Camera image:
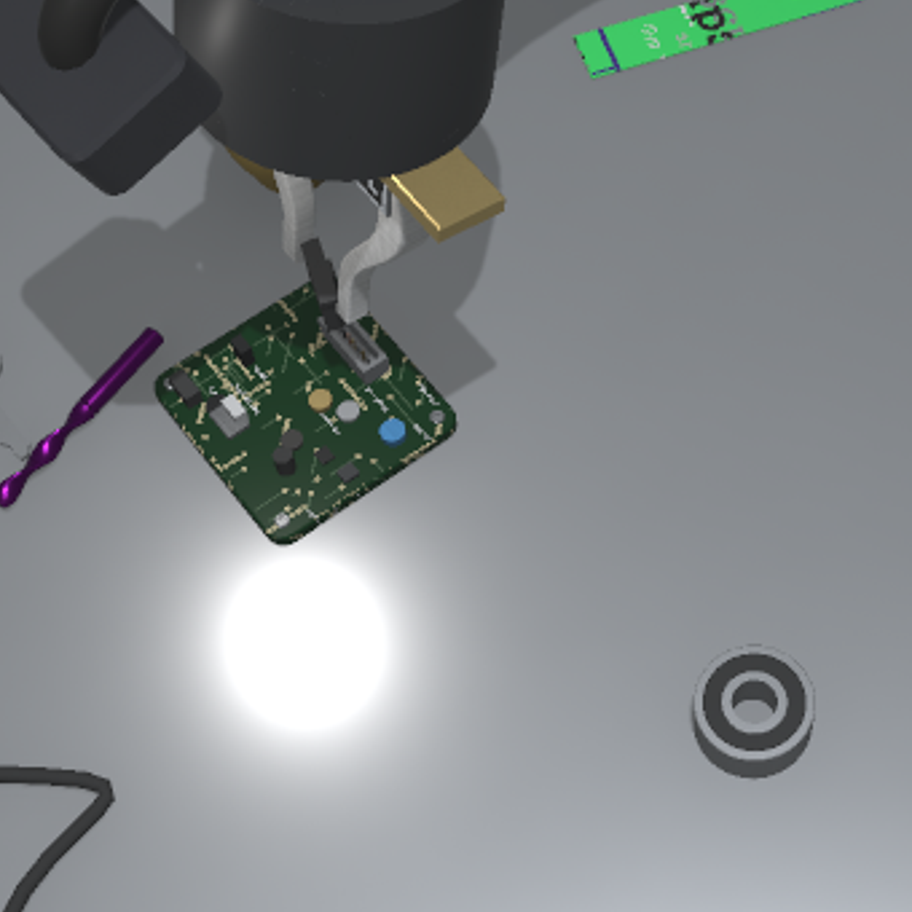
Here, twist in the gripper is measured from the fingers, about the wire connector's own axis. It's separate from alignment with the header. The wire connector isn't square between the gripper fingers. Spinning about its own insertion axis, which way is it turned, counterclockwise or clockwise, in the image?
clockwise
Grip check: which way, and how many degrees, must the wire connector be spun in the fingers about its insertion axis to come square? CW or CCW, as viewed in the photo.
CCW 18.5°
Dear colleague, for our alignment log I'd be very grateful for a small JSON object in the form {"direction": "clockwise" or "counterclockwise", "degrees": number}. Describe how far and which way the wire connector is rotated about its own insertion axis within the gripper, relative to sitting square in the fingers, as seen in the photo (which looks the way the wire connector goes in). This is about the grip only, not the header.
{"direction": "clockwise", "degrees": 18.5}
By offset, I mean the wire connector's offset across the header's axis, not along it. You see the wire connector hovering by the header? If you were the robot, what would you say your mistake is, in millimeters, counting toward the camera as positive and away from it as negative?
+2 mm
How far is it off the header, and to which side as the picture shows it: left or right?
5 mm to the left
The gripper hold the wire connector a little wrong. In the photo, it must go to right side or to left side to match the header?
Right side
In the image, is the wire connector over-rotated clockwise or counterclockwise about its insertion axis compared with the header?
clockwise
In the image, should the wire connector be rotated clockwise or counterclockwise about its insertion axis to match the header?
counterclockwise
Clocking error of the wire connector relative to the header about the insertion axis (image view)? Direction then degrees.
CW 18.5 deg
